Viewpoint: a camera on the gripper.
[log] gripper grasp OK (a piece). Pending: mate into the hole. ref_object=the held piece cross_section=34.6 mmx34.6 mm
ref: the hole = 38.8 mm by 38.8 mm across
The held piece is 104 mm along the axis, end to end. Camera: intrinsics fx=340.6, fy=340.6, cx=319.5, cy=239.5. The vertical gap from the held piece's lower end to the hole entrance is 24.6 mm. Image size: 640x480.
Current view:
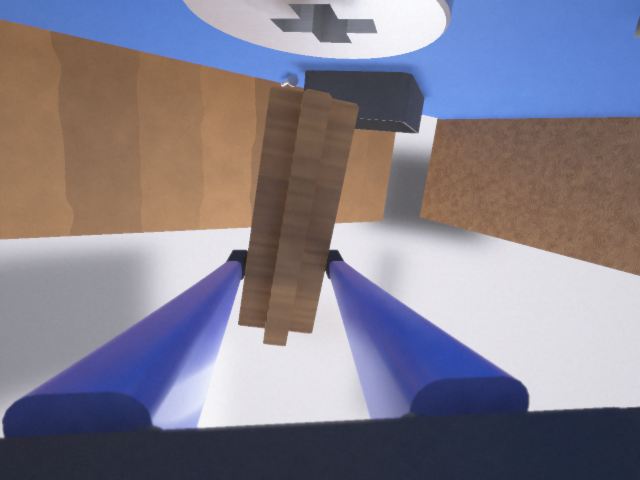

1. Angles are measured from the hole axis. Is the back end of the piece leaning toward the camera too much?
No
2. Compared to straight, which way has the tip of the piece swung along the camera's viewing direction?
Toward the camera
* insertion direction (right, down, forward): [0.10, -0.96, -0.25]
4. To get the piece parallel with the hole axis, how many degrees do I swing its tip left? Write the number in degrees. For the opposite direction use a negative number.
4.9
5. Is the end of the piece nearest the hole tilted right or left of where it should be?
right
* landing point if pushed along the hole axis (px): [321, 26]
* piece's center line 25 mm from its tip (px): [304, 159]
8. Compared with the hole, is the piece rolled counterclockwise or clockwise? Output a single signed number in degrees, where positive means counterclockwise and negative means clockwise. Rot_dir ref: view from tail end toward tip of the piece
-21.3
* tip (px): [315, 95]
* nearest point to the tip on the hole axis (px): [317, 96]
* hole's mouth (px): [324, 26]
